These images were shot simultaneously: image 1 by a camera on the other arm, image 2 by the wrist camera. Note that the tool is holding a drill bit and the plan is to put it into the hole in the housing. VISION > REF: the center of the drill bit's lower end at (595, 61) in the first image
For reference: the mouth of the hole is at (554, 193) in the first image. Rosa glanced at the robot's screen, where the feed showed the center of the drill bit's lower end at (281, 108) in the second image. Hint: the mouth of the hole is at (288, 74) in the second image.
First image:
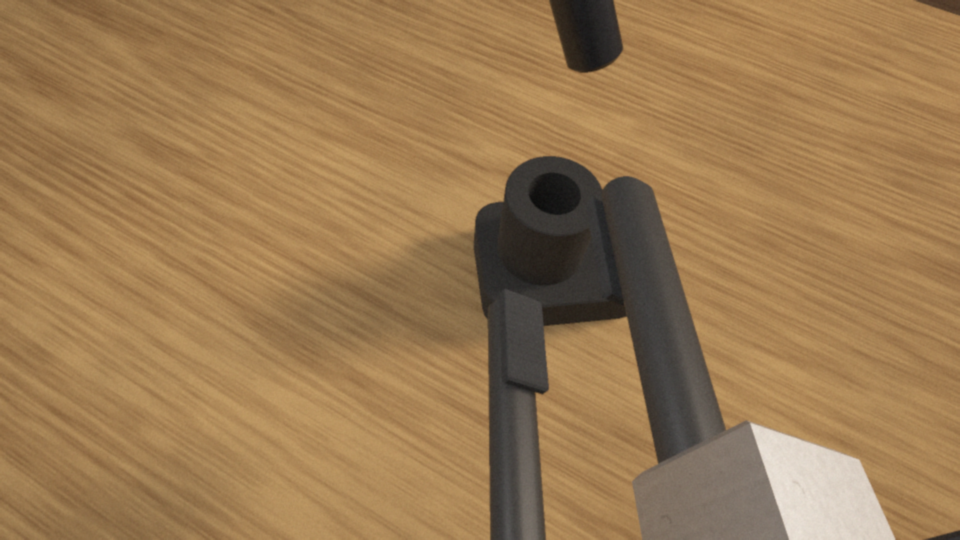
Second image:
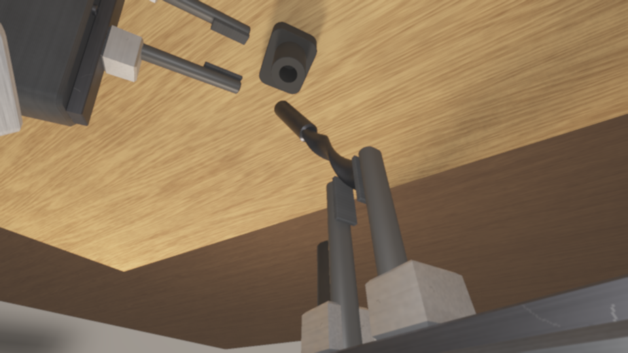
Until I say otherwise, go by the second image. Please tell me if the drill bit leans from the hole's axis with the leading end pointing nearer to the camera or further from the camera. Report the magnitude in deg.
17° further
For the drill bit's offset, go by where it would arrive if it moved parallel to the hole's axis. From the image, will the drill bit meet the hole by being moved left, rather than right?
No
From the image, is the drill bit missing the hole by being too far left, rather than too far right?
Yes
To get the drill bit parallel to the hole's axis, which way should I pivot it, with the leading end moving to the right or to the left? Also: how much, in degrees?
25° right
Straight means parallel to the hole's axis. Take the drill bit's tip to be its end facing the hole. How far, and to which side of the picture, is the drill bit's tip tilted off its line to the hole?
25° to the left
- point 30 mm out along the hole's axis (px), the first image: (575, 113)
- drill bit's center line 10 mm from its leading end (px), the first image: (584, 13)
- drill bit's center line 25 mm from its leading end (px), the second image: (297, 122)
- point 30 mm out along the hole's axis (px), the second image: (285, 94)
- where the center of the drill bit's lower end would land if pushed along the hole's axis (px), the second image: (286, 74)
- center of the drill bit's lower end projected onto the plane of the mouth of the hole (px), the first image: (558, 197)
